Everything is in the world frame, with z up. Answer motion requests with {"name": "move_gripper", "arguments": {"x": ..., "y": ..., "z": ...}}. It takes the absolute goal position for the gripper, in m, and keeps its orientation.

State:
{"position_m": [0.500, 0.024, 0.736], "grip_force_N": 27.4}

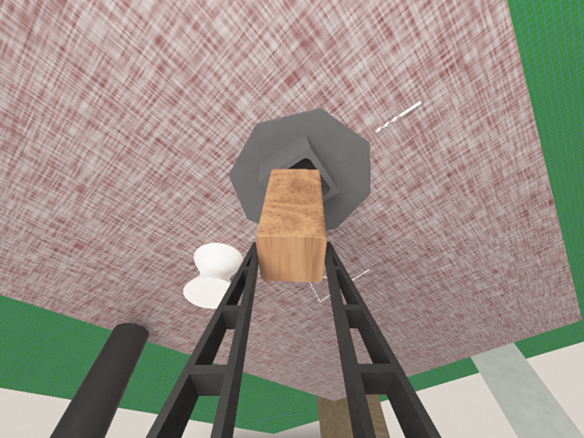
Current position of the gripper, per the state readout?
[0.500, 0.024, 0.736]

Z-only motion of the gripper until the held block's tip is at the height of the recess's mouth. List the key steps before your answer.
Now at [0.500, 0.024, 0.736]
Move by [0.000, 0.000, -0.023]
x: 0.500 + 0.000 = 0.500
y: 0.024 + 0.000 = 0.024
z: 0.736 - 0.023 = 0.713
So: {"name": "move_gripper", "arguments": {"x": 0.500, "y": 0.024, "z": 0.713}}
